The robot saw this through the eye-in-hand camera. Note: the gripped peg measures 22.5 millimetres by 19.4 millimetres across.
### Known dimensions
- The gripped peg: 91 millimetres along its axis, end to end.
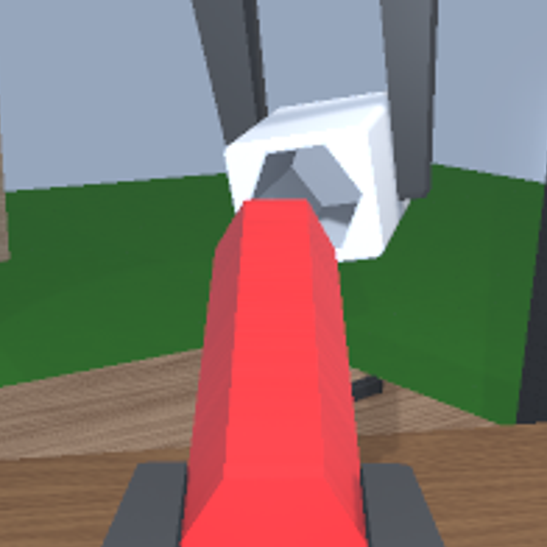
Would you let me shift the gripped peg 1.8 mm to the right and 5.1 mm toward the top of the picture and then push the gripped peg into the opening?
No. Swing the gripped peg's rear end 14° to the left and 5° toward the top of the picture, pivoting on its tip. Turn it 12° anticlockwise, as seen from its rear end. Then make that move, and guide it straight in.
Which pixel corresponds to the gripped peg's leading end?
(275, 250)
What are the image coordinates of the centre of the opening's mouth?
(303, 202)
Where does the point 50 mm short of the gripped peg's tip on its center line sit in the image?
(274, 380)
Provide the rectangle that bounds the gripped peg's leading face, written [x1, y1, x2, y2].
[218, 199, 332, 298]
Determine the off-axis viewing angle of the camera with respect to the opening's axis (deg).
19°
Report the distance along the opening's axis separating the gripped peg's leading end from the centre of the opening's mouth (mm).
15.3 mm
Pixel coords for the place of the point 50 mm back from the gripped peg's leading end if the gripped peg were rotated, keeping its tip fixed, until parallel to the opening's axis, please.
(194, 347)
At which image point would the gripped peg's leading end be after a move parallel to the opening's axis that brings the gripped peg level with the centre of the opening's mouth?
(294, 227)
